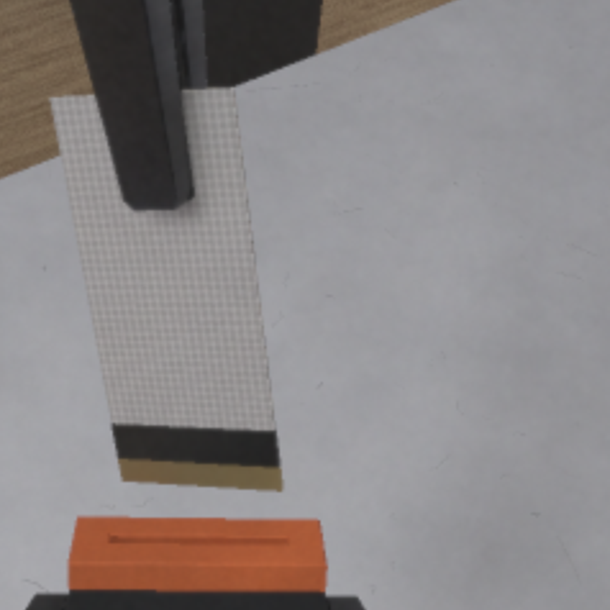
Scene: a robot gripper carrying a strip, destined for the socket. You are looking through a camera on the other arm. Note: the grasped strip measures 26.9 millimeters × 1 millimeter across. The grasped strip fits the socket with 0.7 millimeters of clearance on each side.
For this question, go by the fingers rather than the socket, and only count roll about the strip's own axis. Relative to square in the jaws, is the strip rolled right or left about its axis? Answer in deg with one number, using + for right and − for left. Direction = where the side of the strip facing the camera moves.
-4

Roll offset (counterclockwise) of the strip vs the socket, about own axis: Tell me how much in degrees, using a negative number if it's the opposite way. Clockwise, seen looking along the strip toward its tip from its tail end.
-22

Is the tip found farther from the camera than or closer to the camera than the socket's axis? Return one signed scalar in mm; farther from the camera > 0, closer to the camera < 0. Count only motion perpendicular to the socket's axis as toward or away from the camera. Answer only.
-2.7

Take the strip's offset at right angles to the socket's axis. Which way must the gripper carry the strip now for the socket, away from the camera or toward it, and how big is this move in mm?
Away from the camera, 2.7 mm.

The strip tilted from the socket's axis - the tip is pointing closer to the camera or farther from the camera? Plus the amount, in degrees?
2° closer
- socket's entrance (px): [199, 539]
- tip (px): [201, 485]
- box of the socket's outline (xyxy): [110, 534, 287, 544]
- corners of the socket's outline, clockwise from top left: [111, 534], [286, 536], [287, 544], [110, 542]
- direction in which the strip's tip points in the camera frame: [0.10, 0.89, 0.44]
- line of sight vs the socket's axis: 59°
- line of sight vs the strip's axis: 64°
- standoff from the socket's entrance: 11.5 mm
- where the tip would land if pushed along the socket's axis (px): [199, 548]
